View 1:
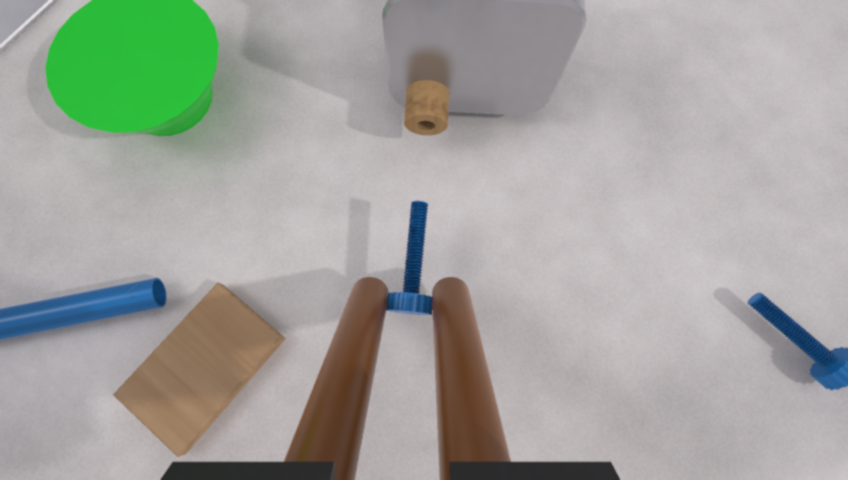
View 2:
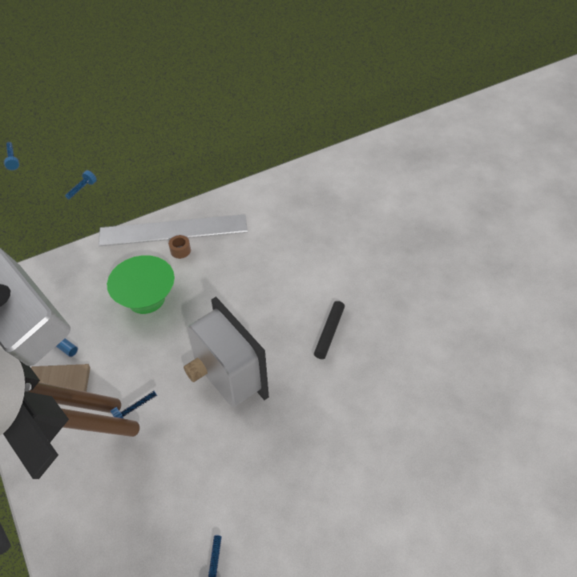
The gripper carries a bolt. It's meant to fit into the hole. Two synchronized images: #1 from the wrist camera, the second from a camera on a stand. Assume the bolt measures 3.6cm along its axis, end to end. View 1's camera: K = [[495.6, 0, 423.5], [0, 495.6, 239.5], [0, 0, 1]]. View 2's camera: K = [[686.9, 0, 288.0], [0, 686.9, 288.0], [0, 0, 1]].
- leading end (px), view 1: (419, 203)
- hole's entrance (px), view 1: (425, 125)
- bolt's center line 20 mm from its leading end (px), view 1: (413, 262)
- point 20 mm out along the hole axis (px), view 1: (422, 178)
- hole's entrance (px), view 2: (188, 374)
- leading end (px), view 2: (155, 392)
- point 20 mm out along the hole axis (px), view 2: (167, 388)
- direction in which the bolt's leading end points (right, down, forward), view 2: [0.81, -0.51, 0.30]
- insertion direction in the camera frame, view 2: [0.79, -0.49, 0.37]
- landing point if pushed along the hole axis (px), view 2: (187, 372)
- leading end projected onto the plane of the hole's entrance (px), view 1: (424, 122)
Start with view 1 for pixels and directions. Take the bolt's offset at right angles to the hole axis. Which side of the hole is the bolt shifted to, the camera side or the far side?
The camera side, 2.2 mm.
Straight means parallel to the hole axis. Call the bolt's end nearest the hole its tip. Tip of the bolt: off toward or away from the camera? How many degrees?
Toward, 4°
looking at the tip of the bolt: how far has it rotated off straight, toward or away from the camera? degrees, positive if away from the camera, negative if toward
-4°
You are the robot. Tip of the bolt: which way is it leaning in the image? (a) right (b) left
a
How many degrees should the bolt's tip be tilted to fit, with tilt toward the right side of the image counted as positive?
-2°
